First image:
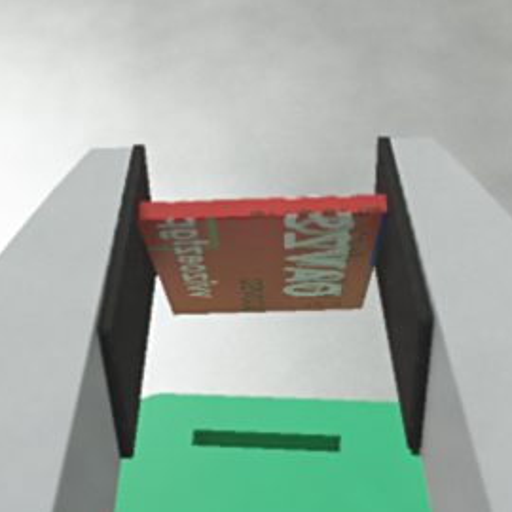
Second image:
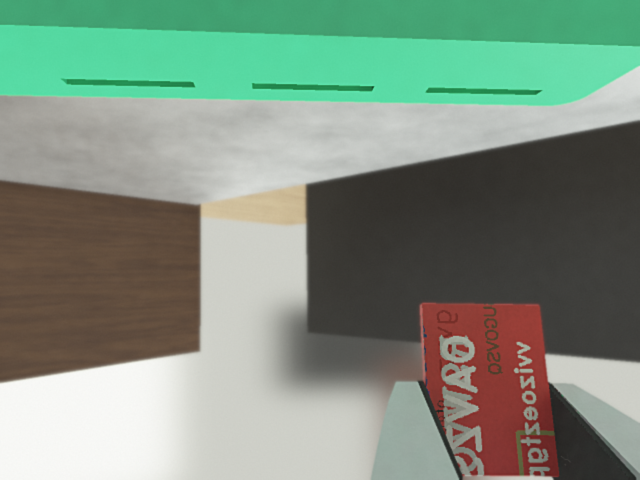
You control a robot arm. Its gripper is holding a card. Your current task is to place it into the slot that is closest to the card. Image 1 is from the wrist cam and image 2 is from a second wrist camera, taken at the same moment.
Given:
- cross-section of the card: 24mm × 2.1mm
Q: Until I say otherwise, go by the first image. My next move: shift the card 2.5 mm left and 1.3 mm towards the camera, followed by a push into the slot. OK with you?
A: Not yet. Swing the card's rear end 11° away from the camera, pivoting on its leading end. Twist it 5° clockwise, as seen from its rear end. Then make that move, and slide it straight in.
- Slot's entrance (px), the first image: [266, 440]
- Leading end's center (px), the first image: [267, 304]
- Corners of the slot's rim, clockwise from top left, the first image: [193, 429], [340, 435], [340, 452], [191, 445]
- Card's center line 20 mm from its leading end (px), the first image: [264, 250]
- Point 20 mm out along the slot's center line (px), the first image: [259, 392]
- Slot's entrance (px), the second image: [483, 91]
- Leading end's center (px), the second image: [479, 304]
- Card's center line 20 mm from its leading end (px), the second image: [487, 407]
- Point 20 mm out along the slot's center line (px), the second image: [487, 185]
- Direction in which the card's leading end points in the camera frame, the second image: [0.01, -0.96, 0.27]
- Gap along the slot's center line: 44.5 mm
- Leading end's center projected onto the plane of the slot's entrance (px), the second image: [470, 94]
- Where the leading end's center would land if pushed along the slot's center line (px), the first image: [280, 430]
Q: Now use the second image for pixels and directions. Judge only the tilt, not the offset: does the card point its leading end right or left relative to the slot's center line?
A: Left
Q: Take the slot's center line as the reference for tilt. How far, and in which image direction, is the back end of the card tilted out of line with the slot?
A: 2° to the right
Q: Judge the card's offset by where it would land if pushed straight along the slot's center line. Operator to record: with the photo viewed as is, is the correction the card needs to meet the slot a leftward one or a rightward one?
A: Rightward
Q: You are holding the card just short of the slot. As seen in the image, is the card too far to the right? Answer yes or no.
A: No
